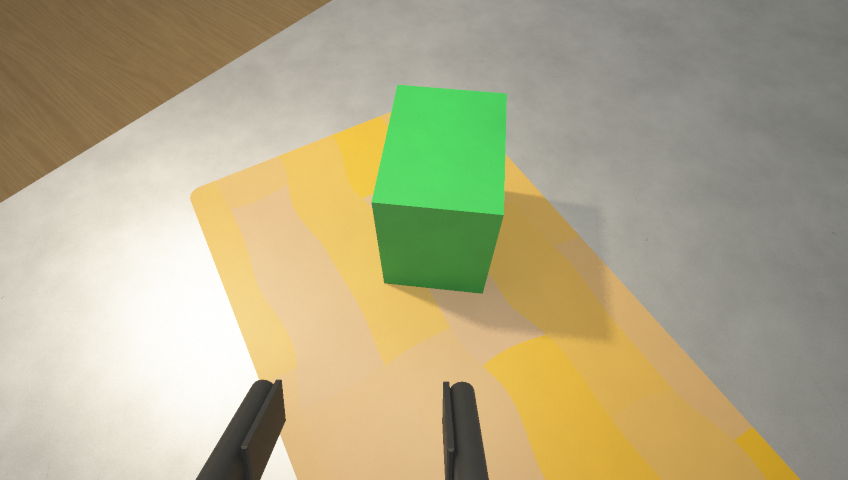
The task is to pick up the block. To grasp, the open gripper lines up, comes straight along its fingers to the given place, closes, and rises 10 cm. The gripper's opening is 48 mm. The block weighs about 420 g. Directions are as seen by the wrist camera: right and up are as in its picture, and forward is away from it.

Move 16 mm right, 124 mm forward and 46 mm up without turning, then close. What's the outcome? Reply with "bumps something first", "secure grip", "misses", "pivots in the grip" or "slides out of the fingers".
bumps something first
